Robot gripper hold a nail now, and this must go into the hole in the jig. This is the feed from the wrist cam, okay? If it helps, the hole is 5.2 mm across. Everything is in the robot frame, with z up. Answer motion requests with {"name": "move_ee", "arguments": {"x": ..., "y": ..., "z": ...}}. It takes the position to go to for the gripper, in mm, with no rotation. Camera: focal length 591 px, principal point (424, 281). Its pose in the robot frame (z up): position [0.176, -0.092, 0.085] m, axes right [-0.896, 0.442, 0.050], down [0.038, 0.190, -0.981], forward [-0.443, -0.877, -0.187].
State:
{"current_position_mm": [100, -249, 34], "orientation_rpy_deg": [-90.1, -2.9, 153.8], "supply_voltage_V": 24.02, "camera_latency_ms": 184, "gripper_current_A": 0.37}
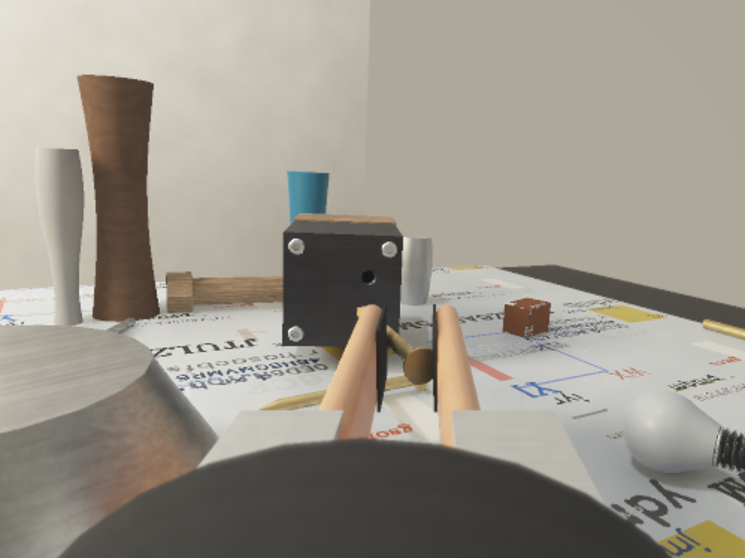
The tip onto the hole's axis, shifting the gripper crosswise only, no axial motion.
{"name": "move_ee", "arguments": {"x": 96, "y": -248, "z": 40}}
